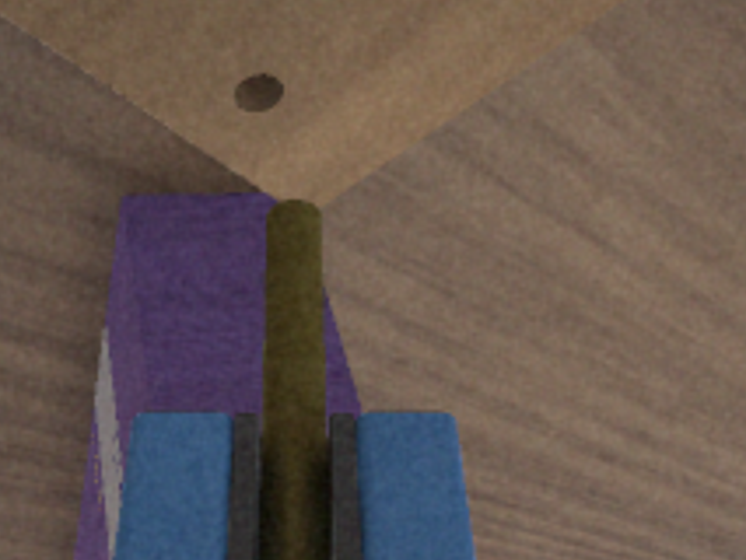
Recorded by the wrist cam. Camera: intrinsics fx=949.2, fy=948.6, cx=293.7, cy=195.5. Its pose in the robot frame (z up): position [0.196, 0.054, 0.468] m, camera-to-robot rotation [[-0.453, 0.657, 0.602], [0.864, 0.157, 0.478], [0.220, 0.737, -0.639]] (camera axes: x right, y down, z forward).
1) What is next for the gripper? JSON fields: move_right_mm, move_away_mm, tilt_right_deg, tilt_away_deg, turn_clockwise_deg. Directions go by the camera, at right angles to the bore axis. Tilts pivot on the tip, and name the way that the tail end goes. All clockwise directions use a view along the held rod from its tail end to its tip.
{"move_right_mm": 0.1, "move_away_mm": 0.1, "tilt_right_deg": 13, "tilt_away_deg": 2, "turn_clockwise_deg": 0}

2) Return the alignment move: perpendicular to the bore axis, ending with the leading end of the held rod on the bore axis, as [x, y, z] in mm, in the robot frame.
[0.0, 0.1, 0.0]

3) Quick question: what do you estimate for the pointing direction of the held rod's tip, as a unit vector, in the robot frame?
[-0.11, 0.19, -0.98]
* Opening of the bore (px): (258, 93)
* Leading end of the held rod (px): (294, 217)
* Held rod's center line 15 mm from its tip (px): (294, 373)
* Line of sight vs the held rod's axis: 50.8 degrees
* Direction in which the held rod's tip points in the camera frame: [0.00, -0.76, 0.65]

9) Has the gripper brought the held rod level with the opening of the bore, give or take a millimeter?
No
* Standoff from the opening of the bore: 15.6 mm
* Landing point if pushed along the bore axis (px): (258, 93)
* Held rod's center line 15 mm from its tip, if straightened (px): (338, 368)
